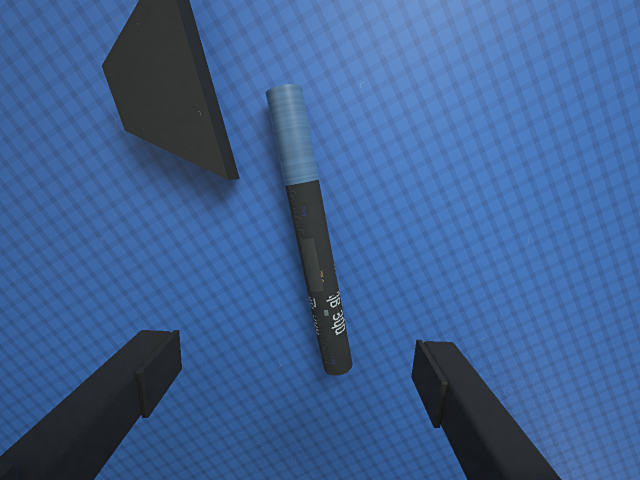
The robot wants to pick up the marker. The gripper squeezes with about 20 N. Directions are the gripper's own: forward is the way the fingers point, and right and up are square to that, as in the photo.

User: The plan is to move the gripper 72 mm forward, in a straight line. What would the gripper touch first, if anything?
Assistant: The table

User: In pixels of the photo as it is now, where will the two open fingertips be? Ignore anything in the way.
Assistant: [239, 273] and [373, 279]

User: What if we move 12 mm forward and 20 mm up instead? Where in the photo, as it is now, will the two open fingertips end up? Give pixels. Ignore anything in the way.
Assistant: [193, 278] and [409, 287]
